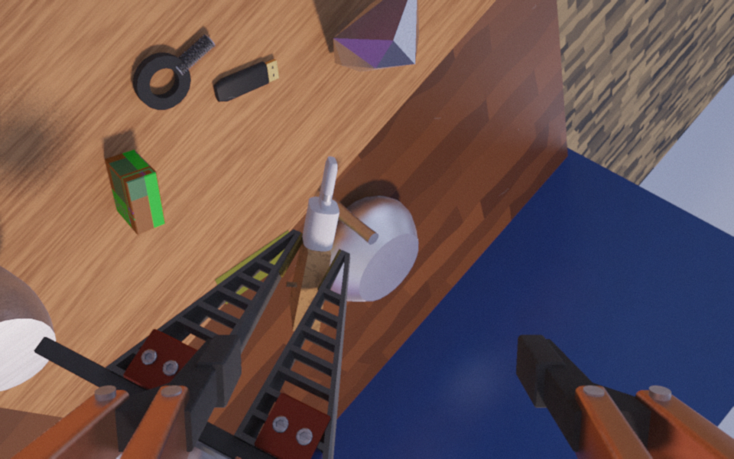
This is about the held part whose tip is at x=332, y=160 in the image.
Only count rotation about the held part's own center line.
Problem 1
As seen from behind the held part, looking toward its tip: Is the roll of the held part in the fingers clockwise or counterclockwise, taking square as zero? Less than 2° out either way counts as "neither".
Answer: clockwise
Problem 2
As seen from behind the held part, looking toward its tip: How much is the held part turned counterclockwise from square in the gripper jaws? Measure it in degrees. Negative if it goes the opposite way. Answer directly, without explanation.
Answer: -31
